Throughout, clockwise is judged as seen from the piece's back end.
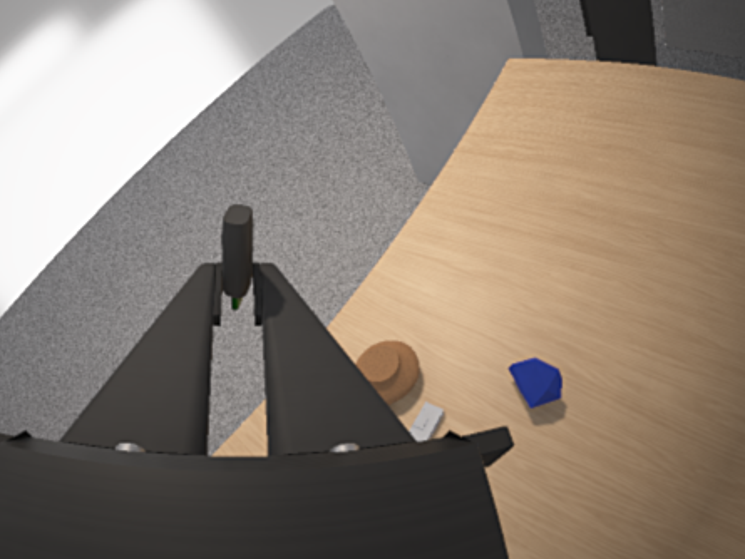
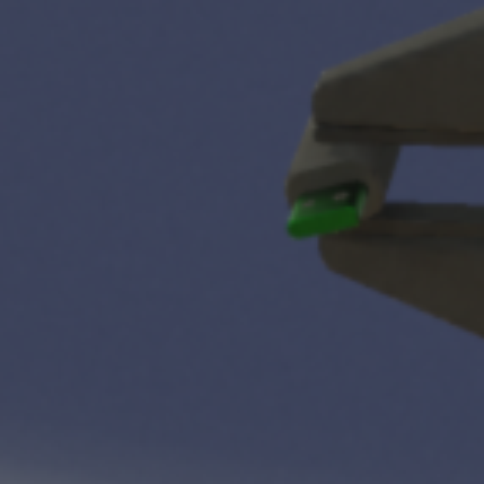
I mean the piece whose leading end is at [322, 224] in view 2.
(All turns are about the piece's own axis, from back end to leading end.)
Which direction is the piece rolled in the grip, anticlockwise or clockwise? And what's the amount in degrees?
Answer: Clockwise, 16°
